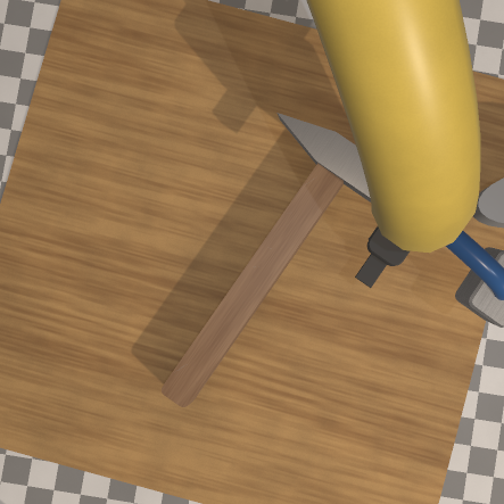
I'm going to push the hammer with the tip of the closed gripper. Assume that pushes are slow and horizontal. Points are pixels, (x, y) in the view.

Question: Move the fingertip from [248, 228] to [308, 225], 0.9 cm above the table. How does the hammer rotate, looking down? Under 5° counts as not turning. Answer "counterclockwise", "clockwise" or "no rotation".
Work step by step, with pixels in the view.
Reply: In the view, it goes mostly right.
The center of mass is at [334, 176].
The push's line passes below the center of mass.
Pushing right, below the center of mass, turns it counterclockwise.
Answer: counterclockwise
